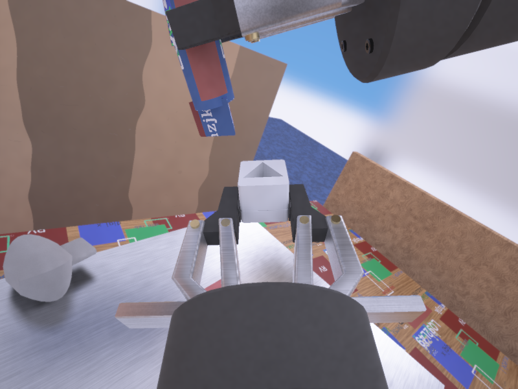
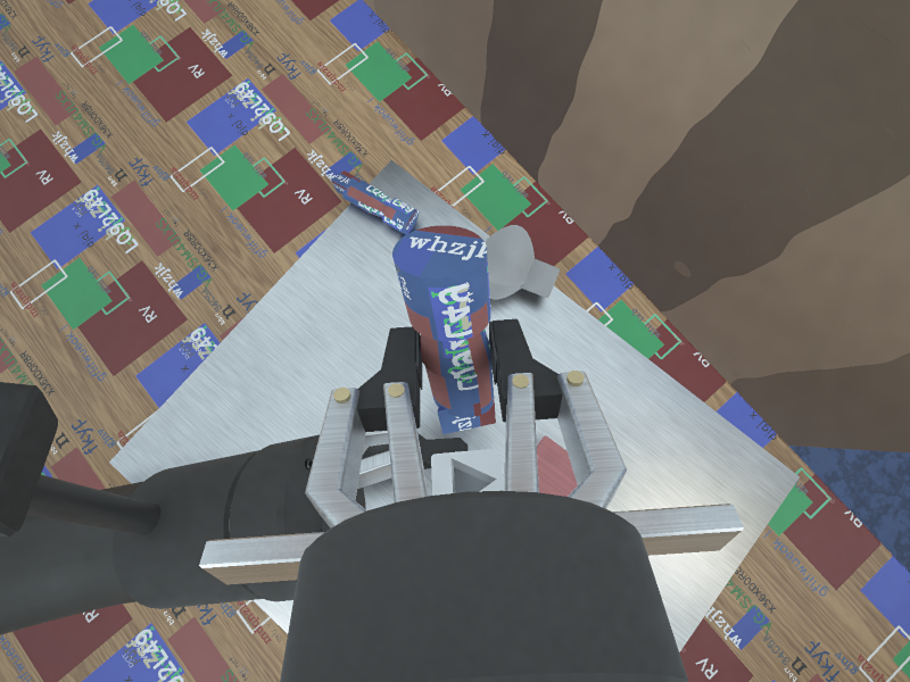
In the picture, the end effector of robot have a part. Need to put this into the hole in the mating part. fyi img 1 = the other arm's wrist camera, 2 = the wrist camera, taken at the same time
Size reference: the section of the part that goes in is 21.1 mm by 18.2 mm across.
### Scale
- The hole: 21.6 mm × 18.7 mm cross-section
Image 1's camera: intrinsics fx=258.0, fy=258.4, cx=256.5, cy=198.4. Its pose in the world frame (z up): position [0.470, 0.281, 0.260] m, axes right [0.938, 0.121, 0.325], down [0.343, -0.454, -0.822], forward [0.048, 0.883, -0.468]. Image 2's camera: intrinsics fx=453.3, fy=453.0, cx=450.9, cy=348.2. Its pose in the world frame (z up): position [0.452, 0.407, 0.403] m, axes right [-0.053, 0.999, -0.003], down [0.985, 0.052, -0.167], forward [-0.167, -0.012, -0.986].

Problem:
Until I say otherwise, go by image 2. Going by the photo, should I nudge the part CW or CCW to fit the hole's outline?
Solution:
Nudge it 23° CCW.
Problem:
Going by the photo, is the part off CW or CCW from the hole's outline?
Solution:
It's off 23° CW.
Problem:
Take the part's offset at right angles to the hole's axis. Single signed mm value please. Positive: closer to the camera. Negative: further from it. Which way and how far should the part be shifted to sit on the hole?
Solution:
19
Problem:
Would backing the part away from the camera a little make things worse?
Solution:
Yes
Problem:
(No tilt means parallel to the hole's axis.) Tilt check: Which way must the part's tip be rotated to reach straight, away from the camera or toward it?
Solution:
The tip must be rotated 9° away from the camera.
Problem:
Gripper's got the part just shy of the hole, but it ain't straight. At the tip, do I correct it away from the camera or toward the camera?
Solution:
Away
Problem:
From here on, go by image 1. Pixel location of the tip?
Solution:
[223, 131]
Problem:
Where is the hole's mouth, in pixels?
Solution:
[263, 171]
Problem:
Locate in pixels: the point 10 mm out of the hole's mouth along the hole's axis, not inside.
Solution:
[262, 154]
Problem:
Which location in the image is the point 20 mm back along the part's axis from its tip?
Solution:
[211, 91]
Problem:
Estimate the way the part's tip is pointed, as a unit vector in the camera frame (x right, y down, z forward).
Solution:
[0.20, 0.81, 0.55]
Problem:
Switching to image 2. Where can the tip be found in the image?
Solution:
[466, 416]
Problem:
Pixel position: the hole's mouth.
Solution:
[467, 481]
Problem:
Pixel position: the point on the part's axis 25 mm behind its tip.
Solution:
[460, 379]
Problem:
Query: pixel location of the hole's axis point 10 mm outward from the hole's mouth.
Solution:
[465, 475]
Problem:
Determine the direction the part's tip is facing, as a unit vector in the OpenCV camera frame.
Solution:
[0.11, 0.64, 0.76]
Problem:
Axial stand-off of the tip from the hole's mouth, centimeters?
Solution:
2.3 cm
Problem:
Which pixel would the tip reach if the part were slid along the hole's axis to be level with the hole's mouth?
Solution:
[469, 436]
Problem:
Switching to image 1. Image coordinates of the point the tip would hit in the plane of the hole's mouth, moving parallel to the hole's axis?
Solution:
[227, 170]
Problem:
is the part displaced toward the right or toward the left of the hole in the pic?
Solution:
toward the left
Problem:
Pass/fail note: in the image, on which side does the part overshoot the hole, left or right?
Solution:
Left
